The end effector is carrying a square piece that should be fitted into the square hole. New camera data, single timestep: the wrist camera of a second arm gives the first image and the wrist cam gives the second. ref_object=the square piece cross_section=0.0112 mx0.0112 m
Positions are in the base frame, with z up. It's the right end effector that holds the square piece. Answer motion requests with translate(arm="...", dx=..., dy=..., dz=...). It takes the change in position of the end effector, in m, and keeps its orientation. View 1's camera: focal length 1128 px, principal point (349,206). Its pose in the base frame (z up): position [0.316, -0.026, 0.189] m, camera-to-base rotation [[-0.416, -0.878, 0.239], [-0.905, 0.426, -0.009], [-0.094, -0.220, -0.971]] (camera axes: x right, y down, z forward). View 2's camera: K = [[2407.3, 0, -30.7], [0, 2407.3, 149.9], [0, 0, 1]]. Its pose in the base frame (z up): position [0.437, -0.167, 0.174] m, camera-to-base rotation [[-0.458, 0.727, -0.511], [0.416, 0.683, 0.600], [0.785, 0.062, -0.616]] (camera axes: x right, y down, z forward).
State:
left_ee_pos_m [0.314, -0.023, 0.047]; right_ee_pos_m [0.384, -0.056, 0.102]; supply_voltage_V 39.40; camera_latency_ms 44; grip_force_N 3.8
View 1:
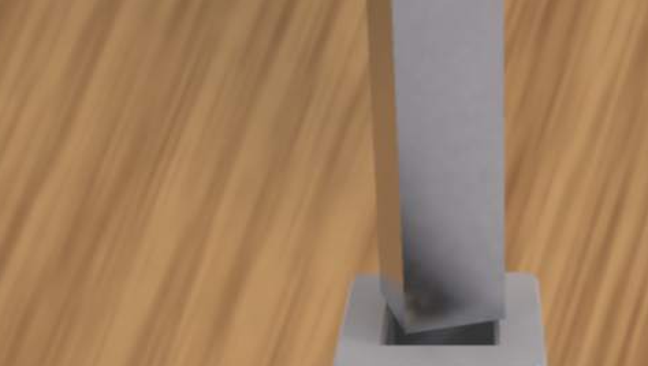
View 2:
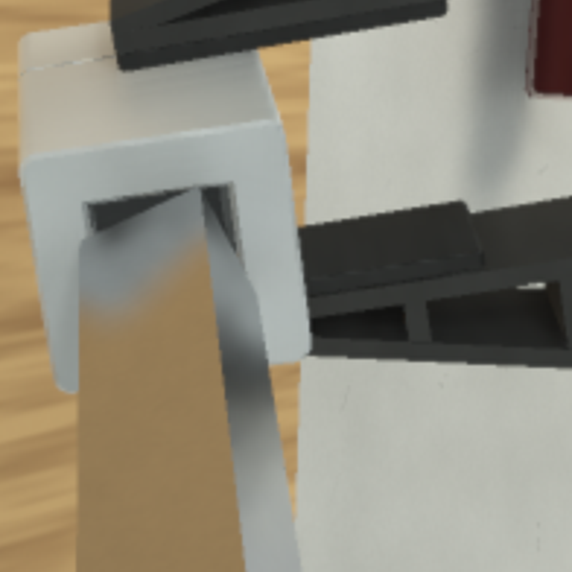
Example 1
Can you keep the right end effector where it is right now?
translate(arm="right", dx=0.000, dy=0.000, dz=0.000)

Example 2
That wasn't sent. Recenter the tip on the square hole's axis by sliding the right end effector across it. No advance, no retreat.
translate(arm="right", dx=0.000, dy=0.000, dz=0.000)

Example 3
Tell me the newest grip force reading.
3.8 N
